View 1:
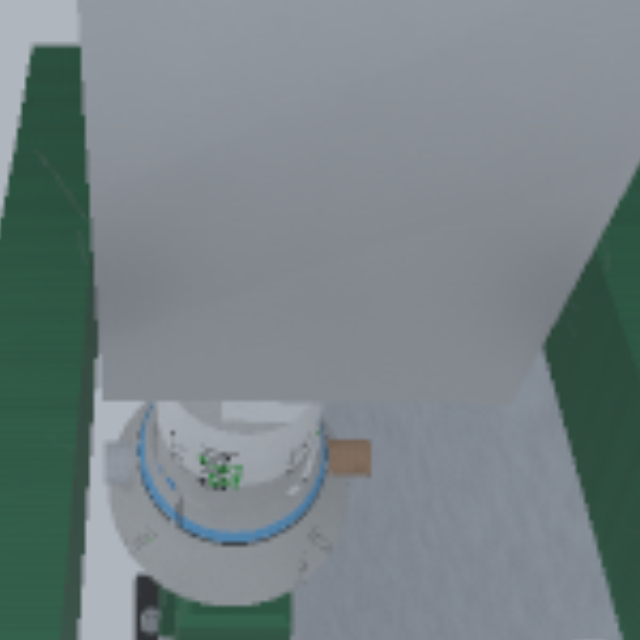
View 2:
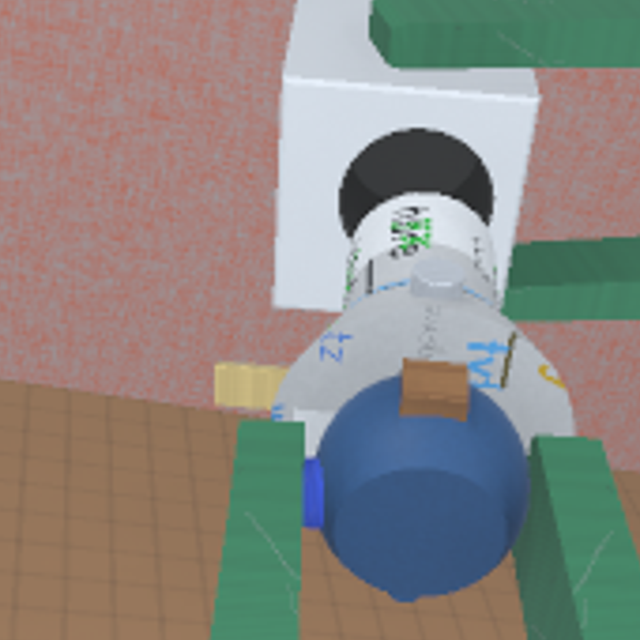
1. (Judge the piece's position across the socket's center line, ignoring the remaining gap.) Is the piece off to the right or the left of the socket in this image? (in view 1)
The left

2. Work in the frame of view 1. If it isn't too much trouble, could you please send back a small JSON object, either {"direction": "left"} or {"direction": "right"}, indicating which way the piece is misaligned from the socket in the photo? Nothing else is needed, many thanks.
{"direction": "left"}

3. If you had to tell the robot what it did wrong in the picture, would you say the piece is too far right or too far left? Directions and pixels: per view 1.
I'd say it's too far left.
